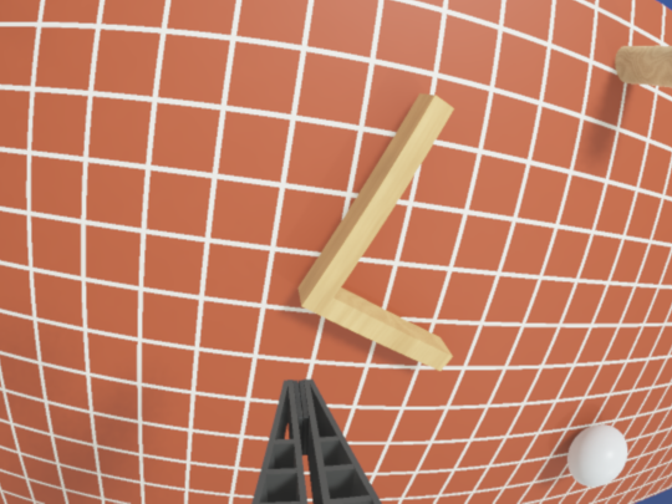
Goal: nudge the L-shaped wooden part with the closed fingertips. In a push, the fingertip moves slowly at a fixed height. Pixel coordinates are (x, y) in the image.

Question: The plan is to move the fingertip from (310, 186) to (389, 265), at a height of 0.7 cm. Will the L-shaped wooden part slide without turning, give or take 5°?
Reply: Yes
